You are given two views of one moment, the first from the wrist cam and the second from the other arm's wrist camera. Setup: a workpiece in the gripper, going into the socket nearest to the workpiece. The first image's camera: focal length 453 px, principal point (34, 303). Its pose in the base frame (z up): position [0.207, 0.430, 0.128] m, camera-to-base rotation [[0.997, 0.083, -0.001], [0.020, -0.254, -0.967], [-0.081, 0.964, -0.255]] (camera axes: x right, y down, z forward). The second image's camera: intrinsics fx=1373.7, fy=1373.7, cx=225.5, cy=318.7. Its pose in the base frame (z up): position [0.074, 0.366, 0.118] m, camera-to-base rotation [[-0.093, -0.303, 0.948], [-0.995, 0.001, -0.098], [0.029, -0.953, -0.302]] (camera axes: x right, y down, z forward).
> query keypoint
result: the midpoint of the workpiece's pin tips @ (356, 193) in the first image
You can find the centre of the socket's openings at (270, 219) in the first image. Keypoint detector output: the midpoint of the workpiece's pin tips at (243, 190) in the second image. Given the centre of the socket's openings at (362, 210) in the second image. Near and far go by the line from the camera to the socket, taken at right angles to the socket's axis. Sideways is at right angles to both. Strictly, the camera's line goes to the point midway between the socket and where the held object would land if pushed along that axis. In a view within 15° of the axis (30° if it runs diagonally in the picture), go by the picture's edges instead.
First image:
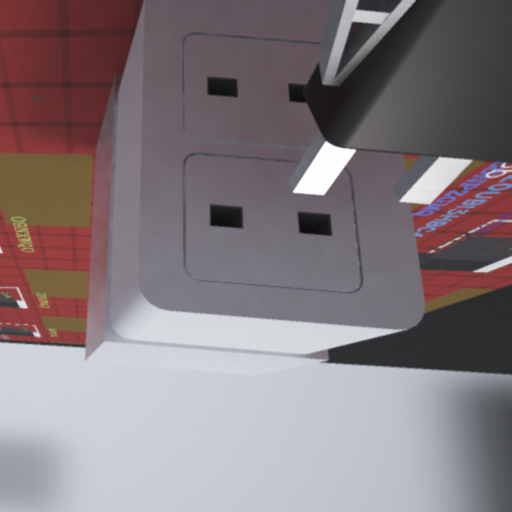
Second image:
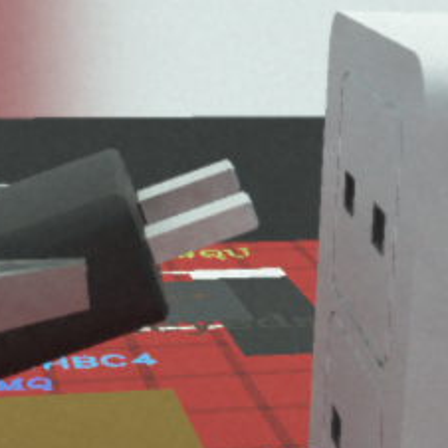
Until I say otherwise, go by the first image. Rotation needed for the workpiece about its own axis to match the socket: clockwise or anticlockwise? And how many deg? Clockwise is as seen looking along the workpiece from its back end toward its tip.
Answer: 1° anticlockwise

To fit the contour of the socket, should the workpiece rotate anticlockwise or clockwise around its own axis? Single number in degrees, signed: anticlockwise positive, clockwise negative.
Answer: +1

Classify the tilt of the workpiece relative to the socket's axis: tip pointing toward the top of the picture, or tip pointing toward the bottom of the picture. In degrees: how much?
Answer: 16° down

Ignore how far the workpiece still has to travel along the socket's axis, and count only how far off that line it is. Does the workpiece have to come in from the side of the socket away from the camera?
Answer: Yes

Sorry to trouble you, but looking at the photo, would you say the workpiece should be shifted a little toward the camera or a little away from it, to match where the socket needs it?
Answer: toward

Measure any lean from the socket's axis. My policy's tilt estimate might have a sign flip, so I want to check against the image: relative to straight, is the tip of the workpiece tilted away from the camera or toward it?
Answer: The tip is tilted toward the camera.
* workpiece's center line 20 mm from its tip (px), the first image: (426, 105)
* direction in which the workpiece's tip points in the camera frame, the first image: [-0.04, 0.58, 0.81]
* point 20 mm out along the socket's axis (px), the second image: (223, 209)
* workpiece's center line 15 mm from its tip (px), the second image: (148, 224)
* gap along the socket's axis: 16 mm
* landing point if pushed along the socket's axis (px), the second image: (350, 191)
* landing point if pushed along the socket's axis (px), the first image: (310, 225)
